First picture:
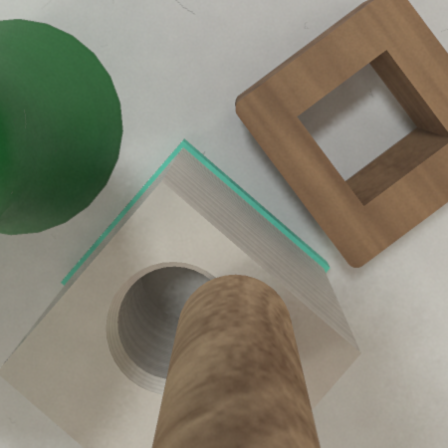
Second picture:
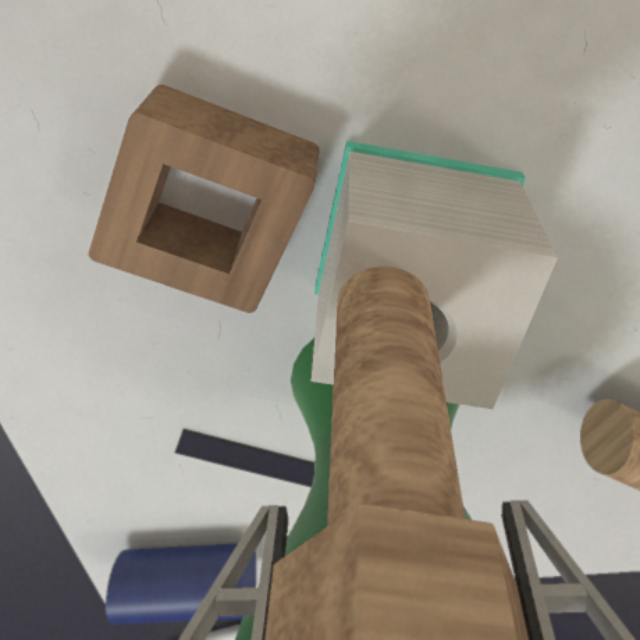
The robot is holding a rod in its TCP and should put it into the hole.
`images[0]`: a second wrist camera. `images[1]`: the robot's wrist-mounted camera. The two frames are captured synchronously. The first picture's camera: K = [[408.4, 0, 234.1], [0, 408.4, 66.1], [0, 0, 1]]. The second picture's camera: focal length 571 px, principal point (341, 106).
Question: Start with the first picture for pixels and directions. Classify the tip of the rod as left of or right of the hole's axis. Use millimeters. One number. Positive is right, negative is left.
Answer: +13.6
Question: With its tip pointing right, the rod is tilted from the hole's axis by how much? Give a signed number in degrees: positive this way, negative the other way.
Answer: 0
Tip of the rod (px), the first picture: (234, 331)
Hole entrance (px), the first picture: (172, 328)
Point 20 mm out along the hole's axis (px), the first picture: (155, 403)
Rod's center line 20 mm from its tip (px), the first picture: (235, 408)
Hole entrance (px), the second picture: (404, 336)
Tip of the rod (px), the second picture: (383, 303)
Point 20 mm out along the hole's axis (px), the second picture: (410, 398)
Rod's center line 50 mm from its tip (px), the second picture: (394, 488)
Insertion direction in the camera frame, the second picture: [0.02, -0.41, 0.91]
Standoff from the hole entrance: 0.2 mm
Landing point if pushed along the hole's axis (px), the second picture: (383, 302)
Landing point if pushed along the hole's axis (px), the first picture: (234, 331)
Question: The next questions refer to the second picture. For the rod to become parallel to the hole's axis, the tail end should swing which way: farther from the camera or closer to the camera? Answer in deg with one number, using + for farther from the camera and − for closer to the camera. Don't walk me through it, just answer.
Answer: 0
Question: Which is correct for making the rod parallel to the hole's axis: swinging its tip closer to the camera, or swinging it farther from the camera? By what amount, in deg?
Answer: 0°
